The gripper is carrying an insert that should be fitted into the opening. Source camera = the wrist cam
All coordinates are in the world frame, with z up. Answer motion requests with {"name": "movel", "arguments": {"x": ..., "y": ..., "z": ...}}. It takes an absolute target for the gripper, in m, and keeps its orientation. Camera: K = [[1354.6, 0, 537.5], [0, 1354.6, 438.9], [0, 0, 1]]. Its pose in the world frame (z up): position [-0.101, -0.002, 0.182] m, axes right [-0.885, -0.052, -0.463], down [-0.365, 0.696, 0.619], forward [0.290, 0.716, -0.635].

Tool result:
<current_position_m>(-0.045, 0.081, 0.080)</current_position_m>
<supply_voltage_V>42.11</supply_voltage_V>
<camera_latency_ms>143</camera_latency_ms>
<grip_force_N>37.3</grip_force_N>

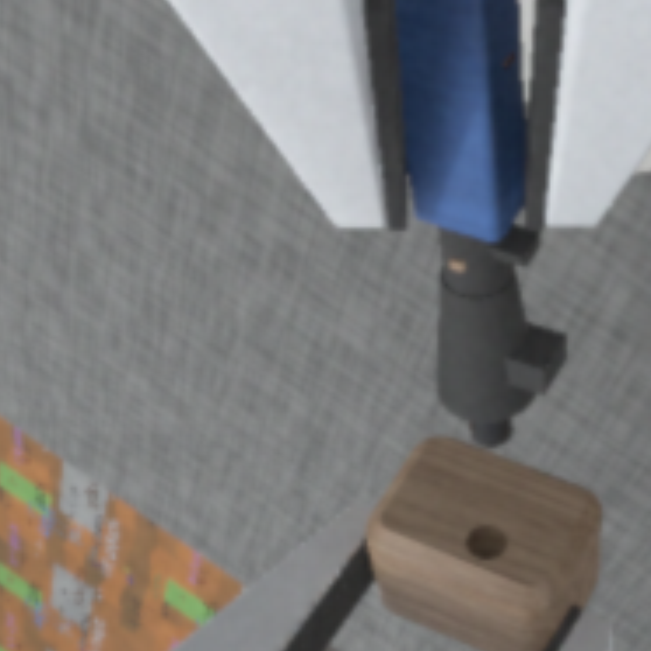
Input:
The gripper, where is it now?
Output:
(-0.045, 0.081, 0.080)

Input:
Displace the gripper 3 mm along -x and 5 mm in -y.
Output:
{"name": "movel", "arguments": {"x": -0.048, "y": 0.076, "z": 0.080}}

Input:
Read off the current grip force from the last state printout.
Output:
37.3 N
